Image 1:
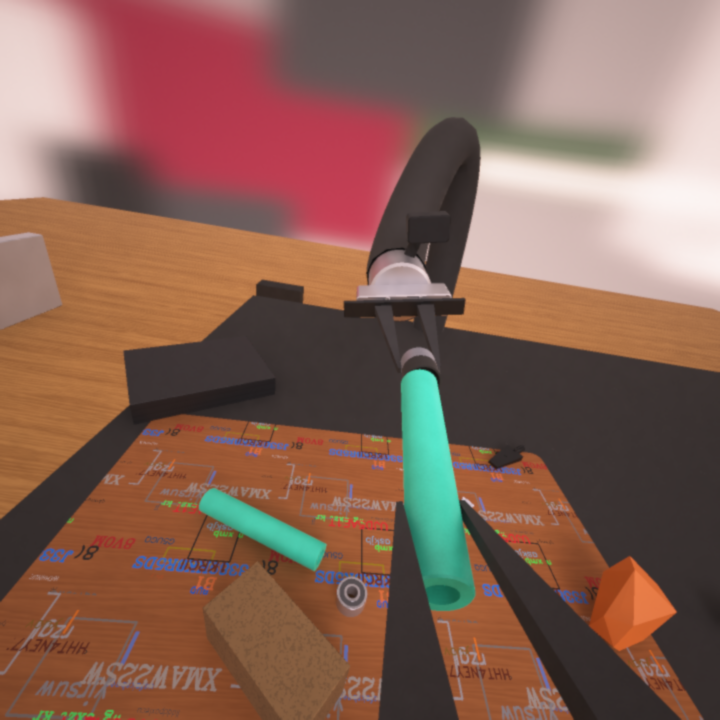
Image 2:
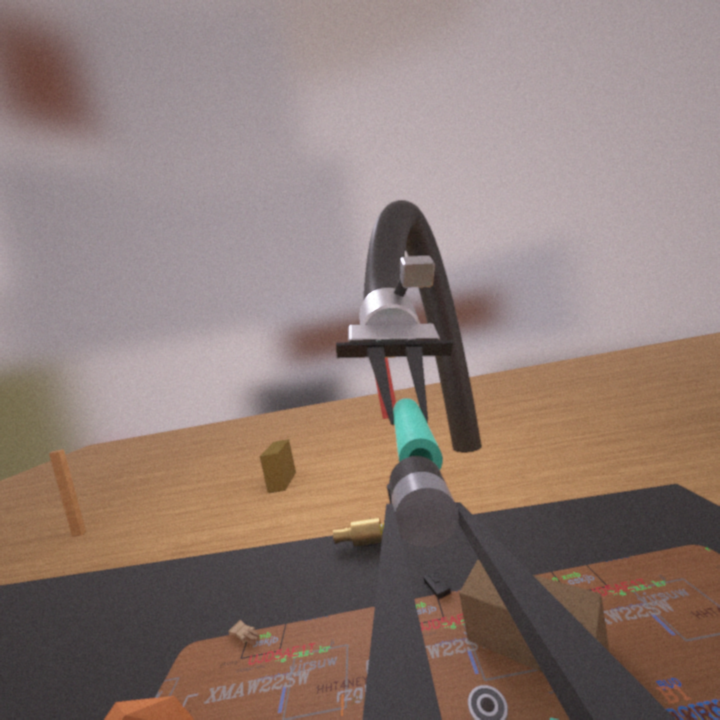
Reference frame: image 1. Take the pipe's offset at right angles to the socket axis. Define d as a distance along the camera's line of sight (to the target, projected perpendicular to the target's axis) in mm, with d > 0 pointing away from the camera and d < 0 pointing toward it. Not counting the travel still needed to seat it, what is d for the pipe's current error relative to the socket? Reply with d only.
-6.5
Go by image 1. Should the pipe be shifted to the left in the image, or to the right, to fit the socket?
It should be shifted to the right.
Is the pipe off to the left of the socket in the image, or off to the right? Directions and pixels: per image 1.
It's off to the left.
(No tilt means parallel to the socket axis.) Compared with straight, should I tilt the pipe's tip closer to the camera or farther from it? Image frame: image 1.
Farther from the camera.
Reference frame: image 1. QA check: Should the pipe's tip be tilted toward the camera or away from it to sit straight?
The tip should be tilted 4° away from the camera.
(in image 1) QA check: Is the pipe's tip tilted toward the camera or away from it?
The tip is tilted 4° toward the camera.
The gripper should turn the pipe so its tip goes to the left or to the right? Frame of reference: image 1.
So the tip goes to the left.
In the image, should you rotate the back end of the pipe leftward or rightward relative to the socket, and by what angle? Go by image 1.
Rightward, 5°
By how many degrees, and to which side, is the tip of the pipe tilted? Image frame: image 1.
5° to the right
